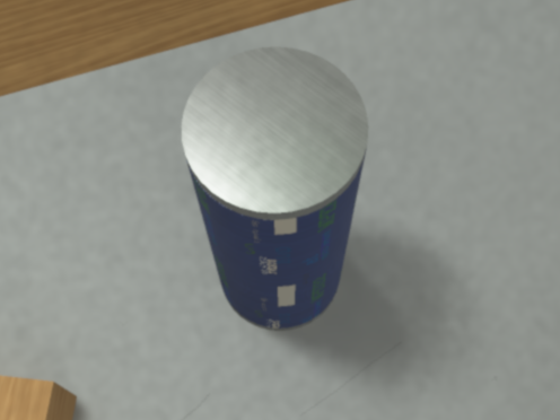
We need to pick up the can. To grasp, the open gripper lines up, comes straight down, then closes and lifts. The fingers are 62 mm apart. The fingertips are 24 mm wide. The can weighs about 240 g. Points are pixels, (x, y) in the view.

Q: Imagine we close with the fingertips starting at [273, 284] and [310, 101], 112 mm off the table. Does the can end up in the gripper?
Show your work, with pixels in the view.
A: Way in: a finger hits the can at [277, 58].
Answer: No
